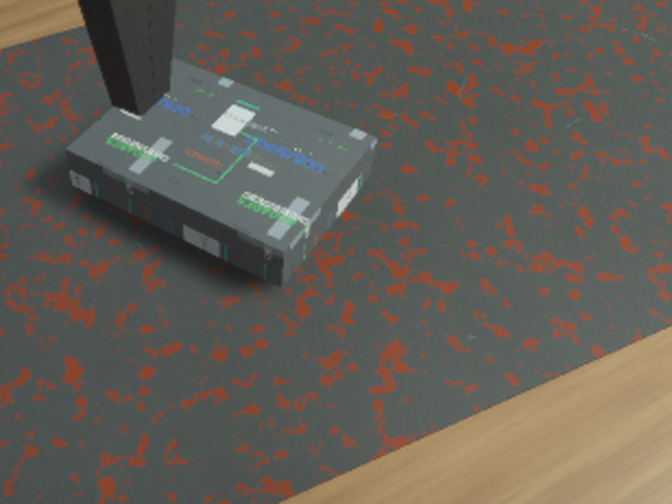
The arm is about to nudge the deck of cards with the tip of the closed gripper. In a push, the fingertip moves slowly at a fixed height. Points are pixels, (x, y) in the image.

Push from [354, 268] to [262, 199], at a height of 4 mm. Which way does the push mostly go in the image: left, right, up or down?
left

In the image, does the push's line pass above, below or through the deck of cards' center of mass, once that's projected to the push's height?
Through it

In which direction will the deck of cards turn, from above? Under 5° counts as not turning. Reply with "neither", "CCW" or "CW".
neither
